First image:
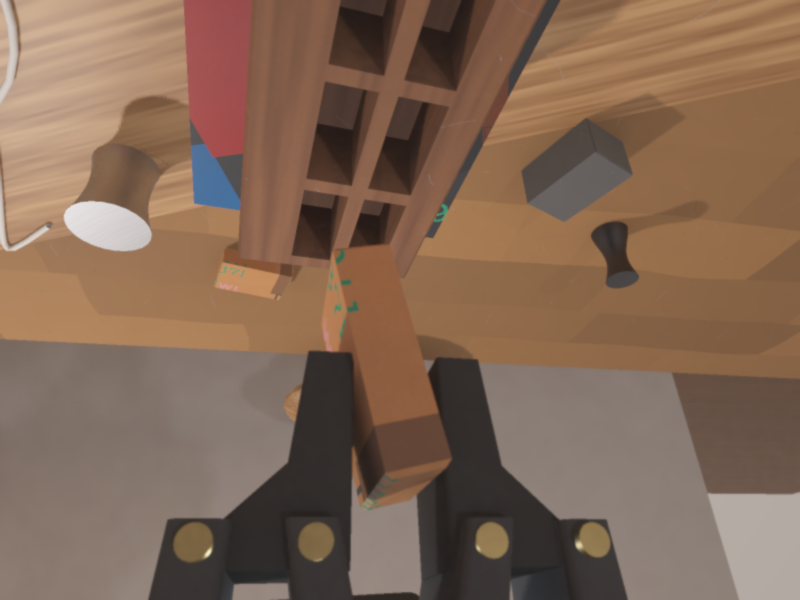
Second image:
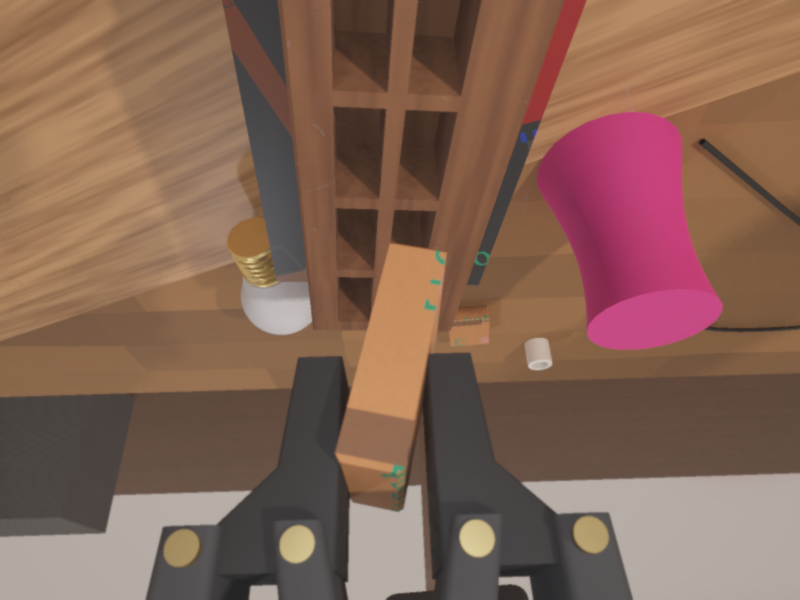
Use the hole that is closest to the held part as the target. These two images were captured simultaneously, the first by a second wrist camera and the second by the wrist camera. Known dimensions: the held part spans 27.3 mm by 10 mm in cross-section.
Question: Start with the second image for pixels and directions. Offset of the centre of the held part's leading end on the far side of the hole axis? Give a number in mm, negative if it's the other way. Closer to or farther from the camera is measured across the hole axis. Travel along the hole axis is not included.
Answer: -2.6

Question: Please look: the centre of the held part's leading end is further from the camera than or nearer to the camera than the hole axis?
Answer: Nearer

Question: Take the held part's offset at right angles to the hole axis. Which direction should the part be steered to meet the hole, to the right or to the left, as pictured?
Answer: It should be steered to the right.

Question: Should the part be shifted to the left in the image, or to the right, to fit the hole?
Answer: It should be shifted to the right.

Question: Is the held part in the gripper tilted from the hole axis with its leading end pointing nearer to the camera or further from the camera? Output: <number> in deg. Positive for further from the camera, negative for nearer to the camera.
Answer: 2

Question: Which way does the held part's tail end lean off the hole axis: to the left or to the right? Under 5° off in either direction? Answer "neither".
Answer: Left

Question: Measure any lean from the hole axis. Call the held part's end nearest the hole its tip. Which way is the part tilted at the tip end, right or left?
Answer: Right

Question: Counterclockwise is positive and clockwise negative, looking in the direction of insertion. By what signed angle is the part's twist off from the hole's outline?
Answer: +5°

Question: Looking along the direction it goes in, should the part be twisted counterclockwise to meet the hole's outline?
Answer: No.

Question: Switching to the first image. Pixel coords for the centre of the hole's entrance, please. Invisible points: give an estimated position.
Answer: (339, 139)

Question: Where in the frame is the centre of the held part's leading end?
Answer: (351, 284)

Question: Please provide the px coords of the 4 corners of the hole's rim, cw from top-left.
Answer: (324, 81), (379, 92), (351, 186), (306, 178)

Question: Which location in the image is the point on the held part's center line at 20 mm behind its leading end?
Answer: (375, 381)

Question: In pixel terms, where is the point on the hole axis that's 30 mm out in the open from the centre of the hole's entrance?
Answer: (336, 250)

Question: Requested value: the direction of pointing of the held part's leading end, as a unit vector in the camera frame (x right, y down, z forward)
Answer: [-0.25, -0.86, 0.44]

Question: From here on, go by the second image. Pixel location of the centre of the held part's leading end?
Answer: (416, 287)

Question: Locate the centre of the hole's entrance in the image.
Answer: (423, 159)

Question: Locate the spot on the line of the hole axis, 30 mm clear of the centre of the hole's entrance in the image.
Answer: (431, 268)

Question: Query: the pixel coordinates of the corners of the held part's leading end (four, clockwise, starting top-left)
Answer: (395, 243), (442, 250), (434, 322), (396, 316)

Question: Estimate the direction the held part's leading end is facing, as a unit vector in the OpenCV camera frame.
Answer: [0.20, -0.83, 0.52]

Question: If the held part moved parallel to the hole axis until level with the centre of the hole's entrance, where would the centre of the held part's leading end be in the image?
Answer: (409, 152)

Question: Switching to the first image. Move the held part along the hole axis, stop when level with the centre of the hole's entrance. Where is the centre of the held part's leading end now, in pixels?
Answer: (353, 148)

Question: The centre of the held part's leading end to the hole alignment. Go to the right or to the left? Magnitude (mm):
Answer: 3.0 mm left

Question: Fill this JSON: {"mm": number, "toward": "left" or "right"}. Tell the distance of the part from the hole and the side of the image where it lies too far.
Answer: {"mm": 3.0, "toward": "right"}

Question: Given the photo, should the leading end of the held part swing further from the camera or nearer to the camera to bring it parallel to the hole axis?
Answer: Further

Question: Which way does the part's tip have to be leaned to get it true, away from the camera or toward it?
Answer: Away
